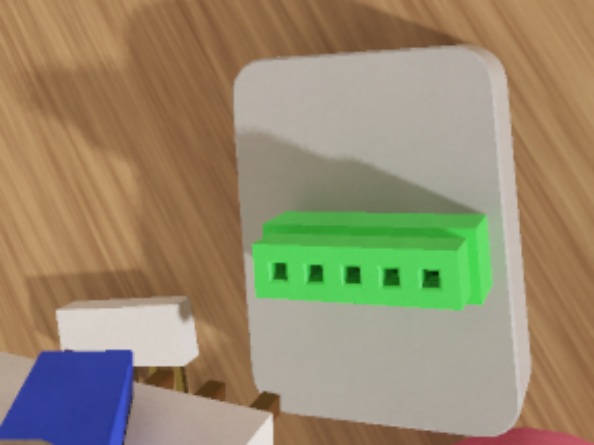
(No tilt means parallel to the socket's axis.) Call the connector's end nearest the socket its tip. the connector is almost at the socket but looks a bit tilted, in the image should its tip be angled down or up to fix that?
its tip should be angled down.

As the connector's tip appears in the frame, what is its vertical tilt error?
Tip tilted up

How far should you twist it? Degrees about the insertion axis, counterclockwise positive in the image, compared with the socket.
+5

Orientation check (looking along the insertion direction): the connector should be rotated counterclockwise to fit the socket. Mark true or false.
True

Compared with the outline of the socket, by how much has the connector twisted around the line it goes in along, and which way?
Clockwise, 5°.

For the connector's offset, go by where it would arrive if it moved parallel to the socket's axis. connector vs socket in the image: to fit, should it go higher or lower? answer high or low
low

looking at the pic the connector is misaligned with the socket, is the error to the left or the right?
to the left

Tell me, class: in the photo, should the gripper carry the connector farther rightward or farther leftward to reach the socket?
It should carry it farther rightward.
